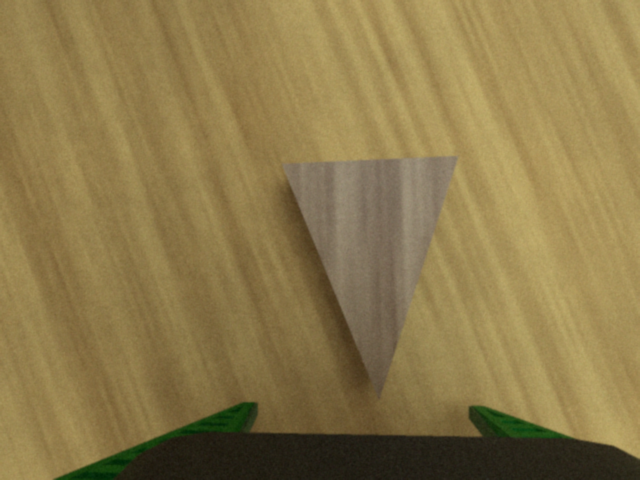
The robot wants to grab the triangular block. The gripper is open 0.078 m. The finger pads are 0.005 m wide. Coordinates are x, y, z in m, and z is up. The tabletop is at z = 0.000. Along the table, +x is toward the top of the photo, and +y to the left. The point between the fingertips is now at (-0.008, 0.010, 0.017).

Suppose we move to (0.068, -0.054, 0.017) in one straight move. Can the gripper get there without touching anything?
No.
